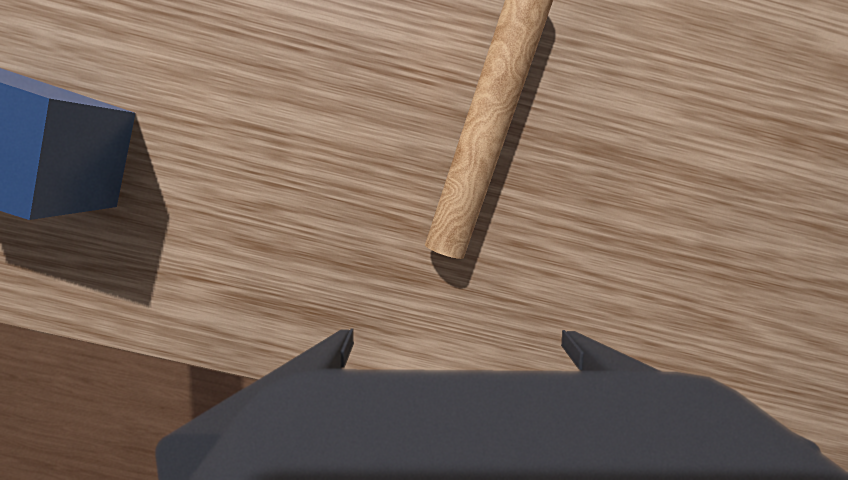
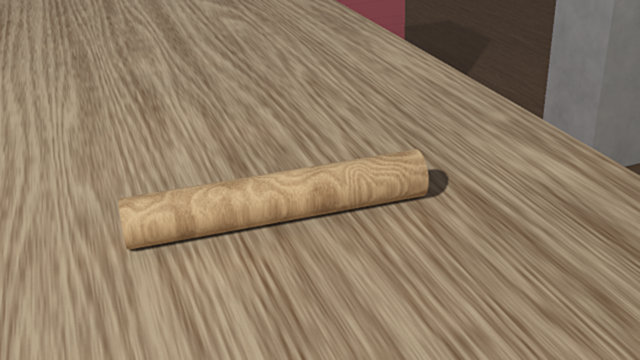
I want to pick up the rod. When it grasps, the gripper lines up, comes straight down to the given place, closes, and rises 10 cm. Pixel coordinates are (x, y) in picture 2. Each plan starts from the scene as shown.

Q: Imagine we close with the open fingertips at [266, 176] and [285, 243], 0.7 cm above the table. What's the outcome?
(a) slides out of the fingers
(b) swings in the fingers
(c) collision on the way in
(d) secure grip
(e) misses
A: d

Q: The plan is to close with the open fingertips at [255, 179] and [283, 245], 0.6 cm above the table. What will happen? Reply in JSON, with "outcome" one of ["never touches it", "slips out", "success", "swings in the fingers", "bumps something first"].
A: {"outcome": "success"}

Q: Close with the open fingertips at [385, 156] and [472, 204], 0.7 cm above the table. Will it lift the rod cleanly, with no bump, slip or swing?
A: No

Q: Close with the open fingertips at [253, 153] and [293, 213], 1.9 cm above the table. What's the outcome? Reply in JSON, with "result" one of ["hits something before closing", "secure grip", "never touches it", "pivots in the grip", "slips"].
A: {"result": "slips"}

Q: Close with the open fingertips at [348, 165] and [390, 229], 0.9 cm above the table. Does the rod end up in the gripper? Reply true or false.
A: true

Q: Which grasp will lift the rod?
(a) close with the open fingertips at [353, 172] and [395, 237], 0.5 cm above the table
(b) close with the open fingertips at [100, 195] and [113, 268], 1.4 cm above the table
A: (a)

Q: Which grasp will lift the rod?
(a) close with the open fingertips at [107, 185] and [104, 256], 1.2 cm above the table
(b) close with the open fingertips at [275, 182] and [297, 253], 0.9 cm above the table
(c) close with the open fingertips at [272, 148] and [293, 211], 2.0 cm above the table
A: (b)

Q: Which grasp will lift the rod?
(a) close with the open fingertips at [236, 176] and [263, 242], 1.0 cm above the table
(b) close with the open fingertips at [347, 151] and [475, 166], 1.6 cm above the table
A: (a)
